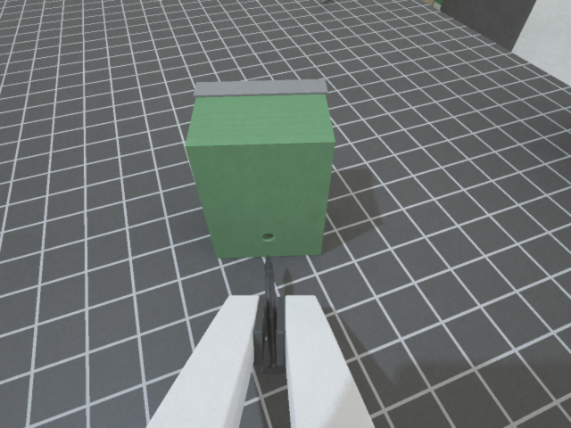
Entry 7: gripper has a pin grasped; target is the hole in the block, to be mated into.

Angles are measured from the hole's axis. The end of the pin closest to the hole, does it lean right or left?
It leans left.
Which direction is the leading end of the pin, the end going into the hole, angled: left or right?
left
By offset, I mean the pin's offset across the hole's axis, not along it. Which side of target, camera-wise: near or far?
Near.
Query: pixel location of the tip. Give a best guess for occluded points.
(267, 255)
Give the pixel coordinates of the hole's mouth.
(267, 237)
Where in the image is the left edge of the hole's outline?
(262, 237)
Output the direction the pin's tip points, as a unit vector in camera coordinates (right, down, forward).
[-0.08, -0.76, 0.64]
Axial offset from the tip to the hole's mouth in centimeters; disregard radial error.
0.84 cm
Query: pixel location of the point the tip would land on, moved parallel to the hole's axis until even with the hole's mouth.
(267, 235)
